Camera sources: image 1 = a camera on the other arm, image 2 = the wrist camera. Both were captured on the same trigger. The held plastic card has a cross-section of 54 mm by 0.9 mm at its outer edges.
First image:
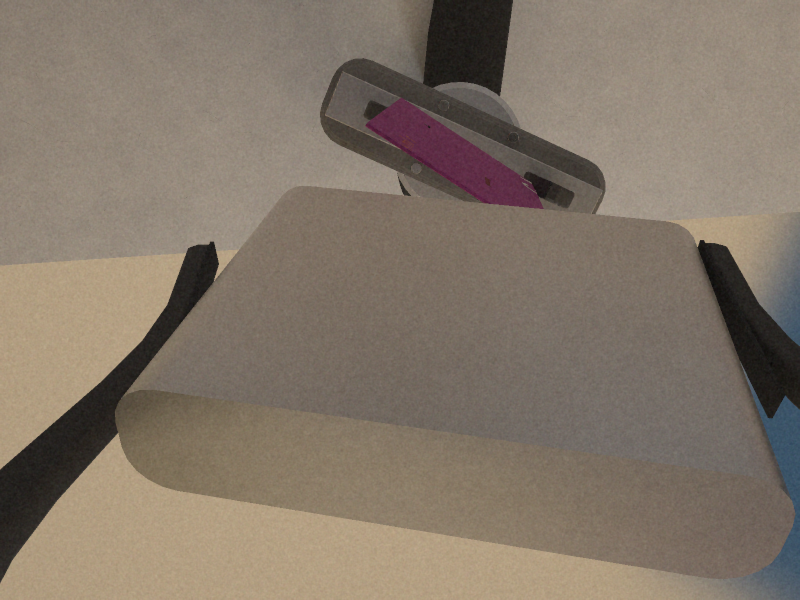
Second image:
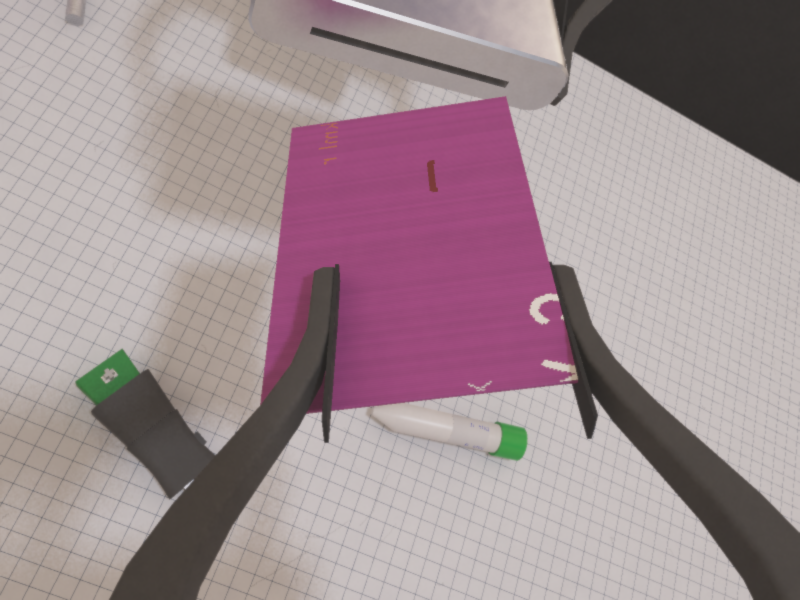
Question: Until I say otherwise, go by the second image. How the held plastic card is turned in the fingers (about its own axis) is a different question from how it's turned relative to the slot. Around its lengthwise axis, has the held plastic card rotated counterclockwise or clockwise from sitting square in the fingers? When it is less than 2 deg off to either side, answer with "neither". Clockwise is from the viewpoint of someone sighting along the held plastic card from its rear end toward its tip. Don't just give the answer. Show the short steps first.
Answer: Across its tip, its midline runs from (297, 128) to (500, 98)
Square in the fingers, that would run from (295, 115) to (499, 111)
So it's rolled about 8° counterclockwise
=> Counterclockwise
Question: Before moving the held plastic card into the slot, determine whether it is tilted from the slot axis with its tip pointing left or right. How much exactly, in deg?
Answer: Left, 1 deg
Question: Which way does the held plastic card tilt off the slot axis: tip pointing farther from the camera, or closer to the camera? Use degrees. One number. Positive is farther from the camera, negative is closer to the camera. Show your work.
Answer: Tip at (397, 113)
50 mm back along its center line: (406, 251)
If it were straight, that would be at (405, 286)
The difference has a component of 28.9 px closer to the camera
At about 2.51 px/mm, that's 28.9 / 2.51 = 11.5 mm
Its rear end leans asin(11.5 / 50) = 13° that way, so its tip points farther from the camera
=> 13
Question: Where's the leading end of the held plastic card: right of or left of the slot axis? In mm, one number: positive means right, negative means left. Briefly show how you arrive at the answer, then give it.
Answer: Tip at (397, 113), slot at (413, 58)
Gap along the axis ≈ 18.8 mm
Pushed straight in, it lands at (395, 60)
Its miss has a component of 18.3 px left
Scale that way ≈ 3.81 px/mm
Offset = 18.3 / 3.81 = 4.8 mm
=> -4.8
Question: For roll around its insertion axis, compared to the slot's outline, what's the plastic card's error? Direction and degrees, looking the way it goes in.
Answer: Counterclockwise 29°
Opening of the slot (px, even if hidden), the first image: (476, 234)
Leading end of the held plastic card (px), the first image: (465, 188)
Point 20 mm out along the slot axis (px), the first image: (484, 196)
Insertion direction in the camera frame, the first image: [-0.18, 0.53, -0.83]
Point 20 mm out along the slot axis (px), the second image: (417, 115)
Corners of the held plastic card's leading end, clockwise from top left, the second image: (297, 126), (500, 96), (500, 99), (298, 129)
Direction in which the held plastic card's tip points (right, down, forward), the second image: [-0.04, -0.74, 0.67]
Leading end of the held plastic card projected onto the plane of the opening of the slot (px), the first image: (456, 224)
